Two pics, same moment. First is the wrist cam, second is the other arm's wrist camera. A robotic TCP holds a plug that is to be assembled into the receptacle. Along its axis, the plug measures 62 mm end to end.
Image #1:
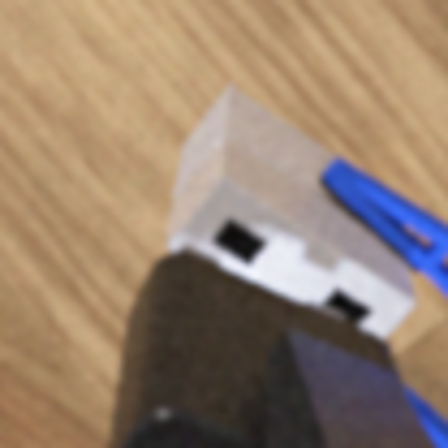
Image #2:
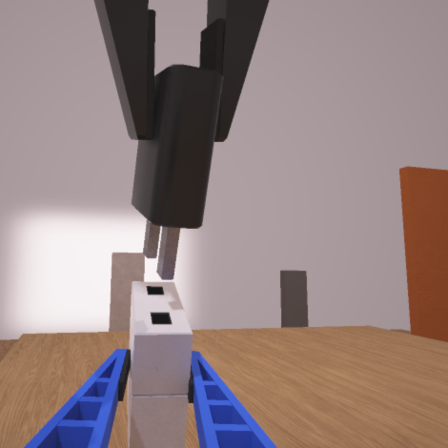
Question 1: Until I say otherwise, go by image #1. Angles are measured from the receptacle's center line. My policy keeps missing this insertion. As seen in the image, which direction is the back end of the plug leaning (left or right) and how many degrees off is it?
Right, 2 degrees
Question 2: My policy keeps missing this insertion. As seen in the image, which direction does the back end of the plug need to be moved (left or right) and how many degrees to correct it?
Left, 2 degrees
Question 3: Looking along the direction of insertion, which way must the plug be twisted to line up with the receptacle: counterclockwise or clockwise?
clockwise
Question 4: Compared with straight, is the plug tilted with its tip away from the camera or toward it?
It's tilted with its tip away from the camera.
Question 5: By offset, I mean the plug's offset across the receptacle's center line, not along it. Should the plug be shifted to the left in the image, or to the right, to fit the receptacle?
It should be shifted to the right.
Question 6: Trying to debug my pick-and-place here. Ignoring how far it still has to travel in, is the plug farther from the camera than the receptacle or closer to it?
Closer
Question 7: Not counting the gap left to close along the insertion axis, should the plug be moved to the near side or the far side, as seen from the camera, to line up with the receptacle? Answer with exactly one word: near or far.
far
